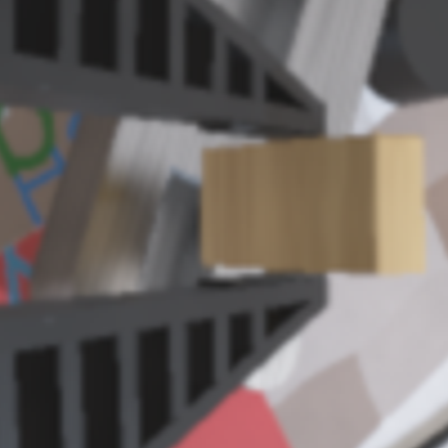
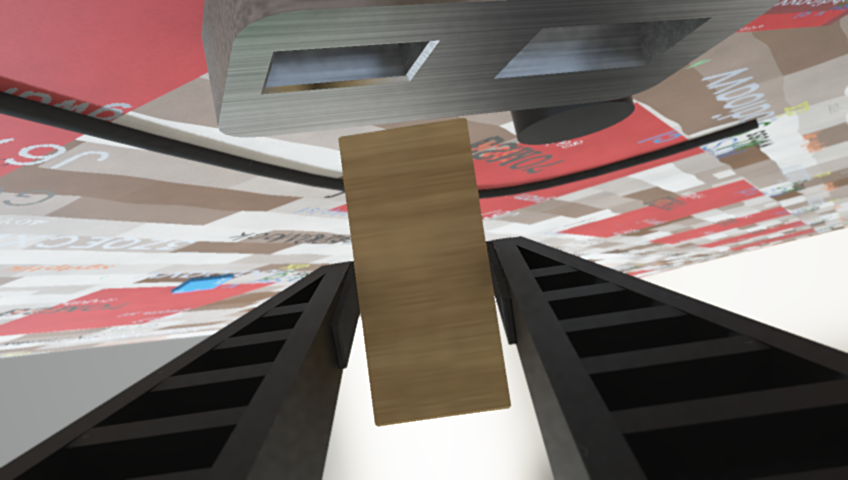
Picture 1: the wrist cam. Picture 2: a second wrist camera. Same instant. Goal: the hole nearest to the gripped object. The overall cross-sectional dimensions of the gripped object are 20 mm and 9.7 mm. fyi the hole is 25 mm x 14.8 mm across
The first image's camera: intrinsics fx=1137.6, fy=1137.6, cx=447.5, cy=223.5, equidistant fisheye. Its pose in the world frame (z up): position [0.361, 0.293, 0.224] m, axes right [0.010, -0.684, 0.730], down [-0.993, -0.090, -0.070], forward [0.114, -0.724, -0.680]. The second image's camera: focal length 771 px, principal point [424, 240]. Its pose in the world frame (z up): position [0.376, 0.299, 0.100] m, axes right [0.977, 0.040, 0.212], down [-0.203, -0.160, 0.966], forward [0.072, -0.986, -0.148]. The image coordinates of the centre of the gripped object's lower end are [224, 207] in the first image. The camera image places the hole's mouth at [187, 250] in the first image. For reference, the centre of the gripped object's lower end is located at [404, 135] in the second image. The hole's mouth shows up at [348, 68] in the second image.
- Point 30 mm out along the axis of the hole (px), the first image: [291, 240]
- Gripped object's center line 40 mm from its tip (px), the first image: [382, 204]
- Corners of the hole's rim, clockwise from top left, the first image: [173, 170], [235, 201], [201, 328], [135, 302]
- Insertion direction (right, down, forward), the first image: [-0.73, 0.07, 0.68]
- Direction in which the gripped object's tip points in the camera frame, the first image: [-0.72, 0.00, 0.70]
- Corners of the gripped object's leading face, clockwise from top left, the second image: [337, 136], [466, 116], [466, 134], [347, 153]
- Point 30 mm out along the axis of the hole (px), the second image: [385, 245]
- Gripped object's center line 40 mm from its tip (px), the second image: [440, 388]
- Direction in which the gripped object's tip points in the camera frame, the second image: [-0.14, -0.98, 0.16]
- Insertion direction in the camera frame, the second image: [-0.21, -0.97, 0.15]
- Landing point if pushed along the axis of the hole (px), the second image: [387, 56]
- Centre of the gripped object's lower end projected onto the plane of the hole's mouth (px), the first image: [181, 213]

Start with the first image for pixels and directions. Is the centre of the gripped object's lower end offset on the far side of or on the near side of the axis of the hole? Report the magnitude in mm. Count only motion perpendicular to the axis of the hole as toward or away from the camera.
Near side, 0.4 mm

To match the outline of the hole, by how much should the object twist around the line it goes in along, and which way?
Clockwise, 22°.

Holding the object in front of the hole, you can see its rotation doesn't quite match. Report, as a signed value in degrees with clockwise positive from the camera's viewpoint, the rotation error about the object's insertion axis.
-22 degrees

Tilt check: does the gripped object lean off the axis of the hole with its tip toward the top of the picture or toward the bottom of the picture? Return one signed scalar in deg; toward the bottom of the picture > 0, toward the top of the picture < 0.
-4

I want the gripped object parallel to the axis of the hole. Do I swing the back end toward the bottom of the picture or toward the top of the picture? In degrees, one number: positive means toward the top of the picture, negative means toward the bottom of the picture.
4

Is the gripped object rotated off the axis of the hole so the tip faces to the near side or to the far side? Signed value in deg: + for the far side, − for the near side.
1

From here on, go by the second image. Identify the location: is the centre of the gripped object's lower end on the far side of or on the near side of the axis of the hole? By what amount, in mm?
Near side, 1.3 mm

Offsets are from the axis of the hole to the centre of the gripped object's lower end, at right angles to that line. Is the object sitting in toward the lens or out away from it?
in

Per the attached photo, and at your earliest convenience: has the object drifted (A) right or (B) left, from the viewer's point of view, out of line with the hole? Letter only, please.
A

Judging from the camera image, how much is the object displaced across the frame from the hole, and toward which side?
6.6 mm toward the right

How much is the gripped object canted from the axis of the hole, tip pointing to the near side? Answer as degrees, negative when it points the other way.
-1

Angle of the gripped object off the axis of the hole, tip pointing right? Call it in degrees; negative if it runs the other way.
4
